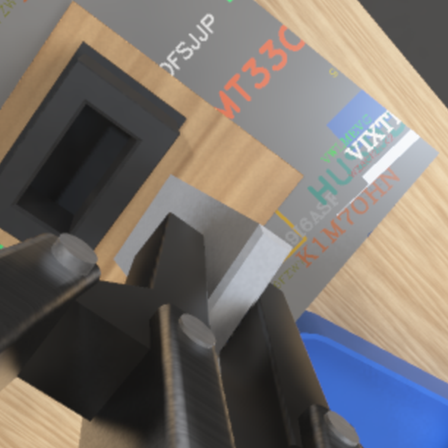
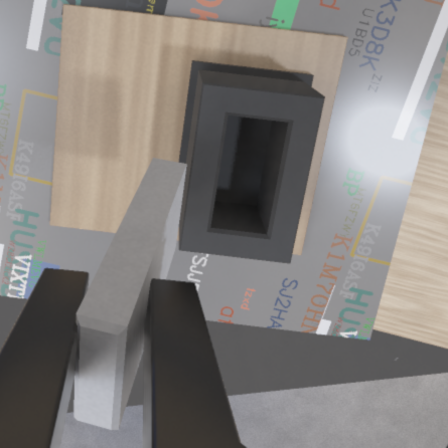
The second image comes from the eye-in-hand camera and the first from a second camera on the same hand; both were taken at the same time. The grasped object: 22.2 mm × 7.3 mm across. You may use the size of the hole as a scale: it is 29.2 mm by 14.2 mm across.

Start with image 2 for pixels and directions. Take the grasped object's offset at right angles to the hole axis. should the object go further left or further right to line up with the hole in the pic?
further right

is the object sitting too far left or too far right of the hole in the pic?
too far left

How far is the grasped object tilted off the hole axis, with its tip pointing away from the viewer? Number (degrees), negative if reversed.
-8

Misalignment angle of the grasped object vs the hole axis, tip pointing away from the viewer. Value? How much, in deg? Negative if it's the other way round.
-8

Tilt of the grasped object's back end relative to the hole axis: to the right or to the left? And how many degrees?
Left, 13 deg
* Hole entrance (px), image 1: (75, 173)
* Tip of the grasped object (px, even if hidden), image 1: (154, 224)
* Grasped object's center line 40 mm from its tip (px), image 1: (219, 280)
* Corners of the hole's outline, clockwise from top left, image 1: (85, 104), (137, 141), (66, 238), (15, 205)
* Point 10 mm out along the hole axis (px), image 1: (71, 184)
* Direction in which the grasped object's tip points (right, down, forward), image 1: [-0.32, -0.24, 0.92]
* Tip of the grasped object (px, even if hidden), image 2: (165, 202)
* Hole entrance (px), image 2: (248, 177)
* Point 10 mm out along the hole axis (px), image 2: (254, 193)
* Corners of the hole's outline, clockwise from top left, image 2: (228, 116), (289, 123), (267, 236), (210, 229)
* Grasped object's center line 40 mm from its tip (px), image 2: (112, 338)
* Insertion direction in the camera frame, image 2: [0.04, -0.29, 0.96]
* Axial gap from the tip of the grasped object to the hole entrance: 12.4 mm
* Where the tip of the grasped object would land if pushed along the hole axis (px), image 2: (166, 182)
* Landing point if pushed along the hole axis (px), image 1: (153, 208)

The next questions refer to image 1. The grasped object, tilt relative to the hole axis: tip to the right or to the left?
Left

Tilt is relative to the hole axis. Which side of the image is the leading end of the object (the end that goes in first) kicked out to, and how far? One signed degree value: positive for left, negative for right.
14°
